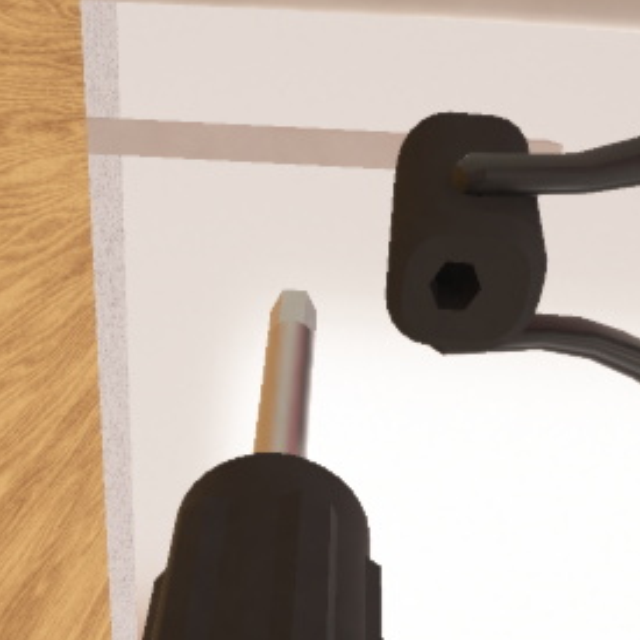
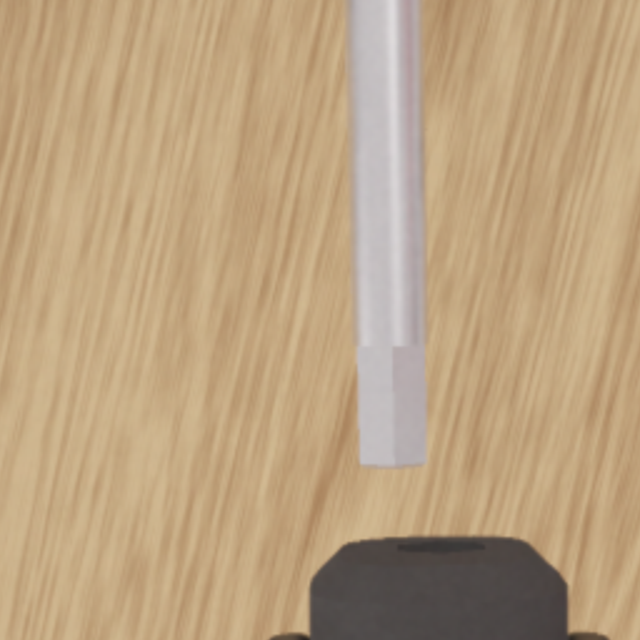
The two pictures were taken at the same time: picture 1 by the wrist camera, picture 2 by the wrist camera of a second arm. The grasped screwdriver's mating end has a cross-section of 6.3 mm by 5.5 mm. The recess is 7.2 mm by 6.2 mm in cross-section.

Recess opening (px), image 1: [455, 286]
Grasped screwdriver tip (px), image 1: [294, 309]
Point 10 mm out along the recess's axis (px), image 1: [455, 320]
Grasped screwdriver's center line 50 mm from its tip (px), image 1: [273, 529]
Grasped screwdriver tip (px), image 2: [392, 465]
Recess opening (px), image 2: [440, 547]
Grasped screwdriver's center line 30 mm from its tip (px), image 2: [385, 92]
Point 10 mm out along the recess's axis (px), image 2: [438, 406]
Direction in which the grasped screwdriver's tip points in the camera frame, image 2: [0.02, 0.99, 0.17]
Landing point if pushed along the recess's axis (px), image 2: [393, 516]
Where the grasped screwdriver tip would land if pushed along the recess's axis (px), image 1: [296, 295]
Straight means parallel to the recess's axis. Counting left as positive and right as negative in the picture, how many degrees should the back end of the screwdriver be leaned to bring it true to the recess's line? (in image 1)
2.9°
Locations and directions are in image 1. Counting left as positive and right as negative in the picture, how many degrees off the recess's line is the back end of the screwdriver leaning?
-2.9°
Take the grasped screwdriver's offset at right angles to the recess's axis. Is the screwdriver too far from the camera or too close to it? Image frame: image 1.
Too far from the camera, by 2.3 mm.
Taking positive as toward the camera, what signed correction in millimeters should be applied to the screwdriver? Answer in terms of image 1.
+2.3 mm
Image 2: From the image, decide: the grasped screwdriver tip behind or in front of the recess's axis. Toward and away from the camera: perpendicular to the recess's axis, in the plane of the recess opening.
Behind
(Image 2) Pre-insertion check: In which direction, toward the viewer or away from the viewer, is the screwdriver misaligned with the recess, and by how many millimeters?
Away from the viewer, 21.4 mm
